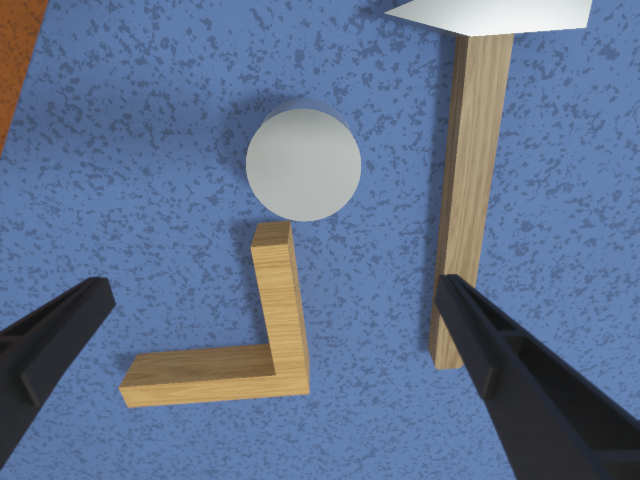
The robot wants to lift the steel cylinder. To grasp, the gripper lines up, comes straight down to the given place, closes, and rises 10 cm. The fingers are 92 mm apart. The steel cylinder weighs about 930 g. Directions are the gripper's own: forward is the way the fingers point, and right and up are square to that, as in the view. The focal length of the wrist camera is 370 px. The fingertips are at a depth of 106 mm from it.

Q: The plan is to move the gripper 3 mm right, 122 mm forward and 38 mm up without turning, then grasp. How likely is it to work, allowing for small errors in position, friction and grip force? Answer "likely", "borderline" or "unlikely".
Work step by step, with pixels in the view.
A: Open fingertips: (210, 96) and (384, 96)
Their height above the table: 22 mm
Way in: clear.
The fingers overlap it by 20 mm from their tips.
They meet a corner or a slope.
That's too steep for friction to hold.
Answer: unlikely

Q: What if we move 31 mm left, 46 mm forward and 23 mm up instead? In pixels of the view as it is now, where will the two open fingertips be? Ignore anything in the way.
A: (71, 165) and (324, 164)

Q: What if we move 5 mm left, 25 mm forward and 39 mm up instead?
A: (103, 131) and (413, 130)

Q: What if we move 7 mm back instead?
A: (99, 307) and (444, 304)

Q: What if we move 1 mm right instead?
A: (114, 290) and (437, 288)
